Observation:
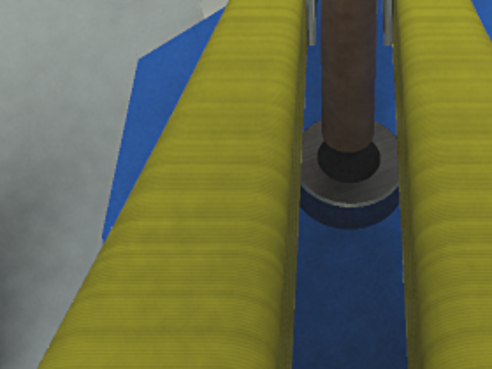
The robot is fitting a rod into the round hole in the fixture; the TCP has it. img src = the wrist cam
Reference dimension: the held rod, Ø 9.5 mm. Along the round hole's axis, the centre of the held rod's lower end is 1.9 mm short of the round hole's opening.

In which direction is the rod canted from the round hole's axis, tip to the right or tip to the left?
Right
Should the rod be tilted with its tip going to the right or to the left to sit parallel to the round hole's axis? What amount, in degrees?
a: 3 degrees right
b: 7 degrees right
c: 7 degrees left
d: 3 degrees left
d
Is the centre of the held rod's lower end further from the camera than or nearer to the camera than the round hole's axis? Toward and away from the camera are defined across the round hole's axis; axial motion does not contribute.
Further
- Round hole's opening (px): (348, 156)
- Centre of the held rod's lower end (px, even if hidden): (347, 136)
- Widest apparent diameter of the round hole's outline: 63 px
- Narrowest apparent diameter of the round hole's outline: 50 px
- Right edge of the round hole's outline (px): (380, 159)
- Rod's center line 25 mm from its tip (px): (348, 29)
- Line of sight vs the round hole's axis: 42 degrees
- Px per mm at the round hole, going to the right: 5.6
